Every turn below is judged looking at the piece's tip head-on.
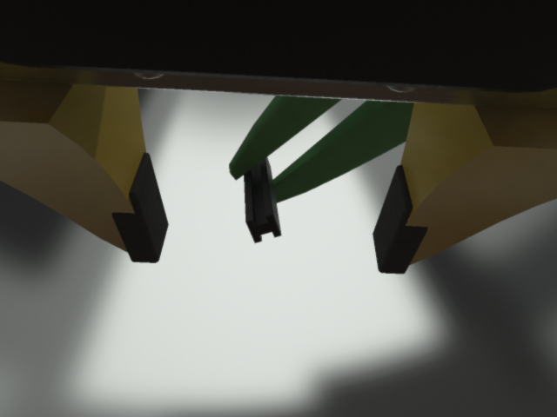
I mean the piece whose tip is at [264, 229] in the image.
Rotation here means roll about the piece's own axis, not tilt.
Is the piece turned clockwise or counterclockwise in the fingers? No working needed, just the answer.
Clockwise

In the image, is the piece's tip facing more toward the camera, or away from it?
Toward
